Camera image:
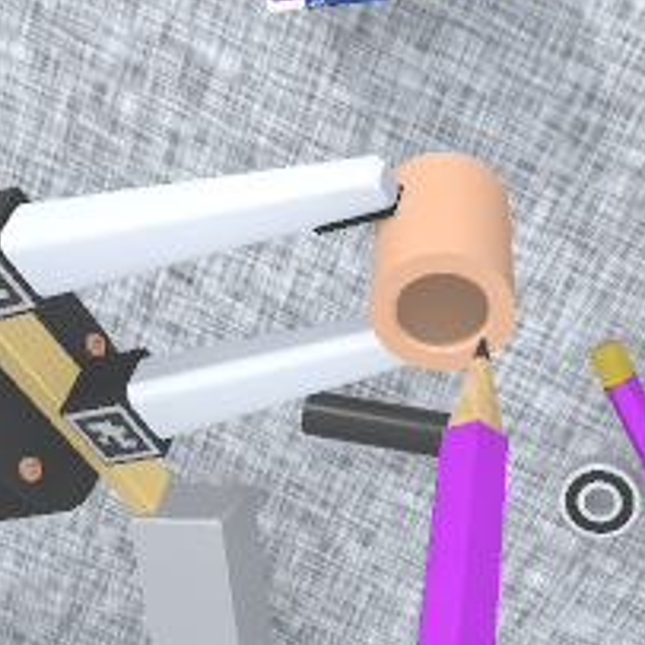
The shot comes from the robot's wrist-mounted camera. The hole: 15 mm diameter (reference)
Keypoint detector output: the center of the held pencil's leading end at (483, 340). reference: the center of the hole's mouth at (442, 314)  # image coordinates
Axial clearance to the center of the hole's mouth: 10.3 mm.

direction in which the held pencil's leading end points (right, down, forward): [0.07, -0.72, 0.69]
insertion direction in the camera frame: [-0.01, -0.74, 0.67]
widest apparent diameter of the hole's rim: 92 px
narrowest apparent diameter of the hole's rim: 73 px
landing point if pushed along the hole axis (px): (481, 299)
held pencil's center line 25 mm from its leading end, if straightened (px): (486, 453)
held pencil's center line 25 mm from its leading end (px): (473, 449)
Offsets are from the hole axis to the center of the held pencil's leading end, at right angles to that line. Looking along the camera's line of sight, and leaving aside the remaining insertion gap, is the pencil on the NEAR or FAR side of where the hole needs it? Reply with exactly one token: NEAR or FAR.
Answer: NEAR
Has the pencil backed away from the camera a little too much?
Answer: No
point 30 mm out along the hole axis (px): (442, 442)
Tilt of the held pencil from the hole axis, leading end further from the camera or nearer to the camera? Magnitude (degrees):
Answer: 1.5 degrees further
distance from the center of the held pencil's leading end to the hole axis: 7.0 mm
